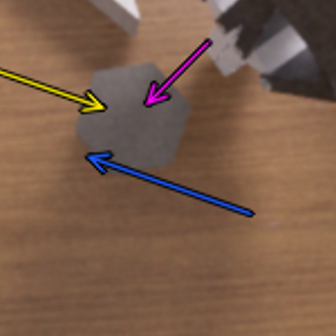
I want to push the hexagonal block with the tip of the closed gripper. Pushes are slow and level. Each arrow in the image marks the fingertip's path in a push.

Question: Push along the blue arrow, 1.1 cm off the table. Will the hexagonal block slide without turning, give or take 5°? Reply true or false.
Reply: false

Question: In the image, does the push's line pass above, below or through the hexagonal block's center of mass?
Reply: Below it

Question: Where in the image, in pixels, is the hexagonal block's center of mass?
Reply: (131, 121)

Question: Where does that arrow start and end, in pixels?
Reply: From (251, 213) to (89, 157)
